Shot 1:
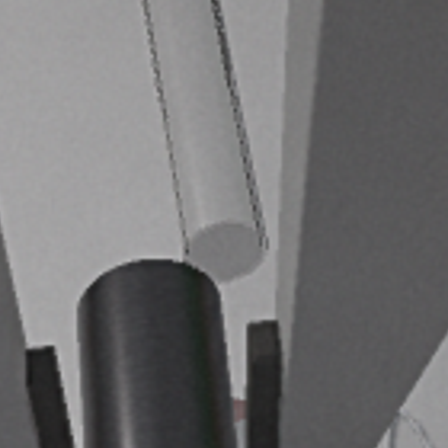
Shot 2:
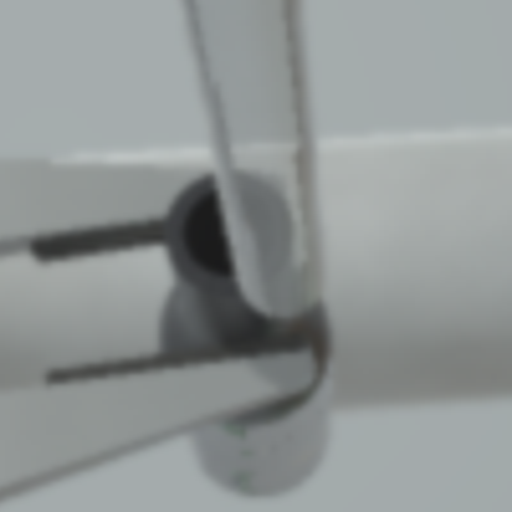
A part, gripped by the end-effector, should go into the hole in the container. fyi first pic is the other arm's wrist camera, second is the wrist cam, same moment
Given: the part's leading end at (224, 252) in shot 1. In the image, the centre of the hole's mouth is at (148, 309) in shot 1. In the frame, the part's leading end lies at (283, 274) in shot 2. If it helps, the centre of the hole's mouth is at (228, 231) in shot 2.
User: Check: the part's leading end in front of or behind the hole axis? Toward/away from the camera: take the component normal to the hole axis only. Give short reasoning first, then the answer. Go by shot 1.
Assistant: Shot 1: tip at (224, 252), hole at (148, 309)
Shot 2: tip at (283, 274), hole at (228, 231)
Let g be the gap along the axis, d the offset away from shot 1's camera, and s the offset to the right in shot 1
s ≈ 8.9 mm
In shot 1 it looks 5.1 mm out along the axis: 0.74 g - 0.67 d + 0.03 s = 5.1
In shot 2 it looks 5.3 mm across the axis (right is positive): 1.0 d - 0.05 s = 5.3
Solving: g = 11.7 mm, d = 5.7 mm
Answer: Behind

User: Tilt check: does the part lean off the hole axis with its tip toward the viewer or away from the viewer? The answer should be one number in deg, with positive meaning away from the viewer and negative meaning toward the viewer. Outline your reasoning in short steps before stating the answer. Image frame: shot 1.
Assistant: Tip at (224, 252)
30 mm back along its center line: (190, 63)
If it were straight, that would be at (202, 66)
The difference has a component of 5.2 px toward the viewer
At about 7.13 px/mm, that's 5.2 / 7.13 = 0.7 mm
Its tail end leans asin(0.7 / 30) = 1° that way, so its tip points away from the viewer
Answer: 1

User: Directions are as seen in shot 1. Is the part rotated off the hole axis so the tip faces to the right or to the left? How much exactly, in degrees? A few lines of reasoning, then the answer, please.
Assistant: Tip at (224, 252)
30 mm back along its center line: (190, 63)
If it were straight, that would be at (202, 66)
The difference has a component of 11.6 px to the left
At about 8.31 px/mm, that's 11.6 / 8.31 = 1.4 mm
Its tail end leans asin(1.4 / 30) = 3° that way, so its tip points to the right
Answer: Right, 3°
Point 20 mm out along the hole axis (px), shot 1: (136, 171)
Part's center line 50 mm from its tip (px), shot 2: (257, 105)
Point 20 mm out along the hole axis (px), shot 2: (220, 181)
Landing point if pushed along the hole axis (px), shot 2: (285, 300)
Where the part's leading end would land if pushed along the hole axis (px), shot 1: (234, 334)
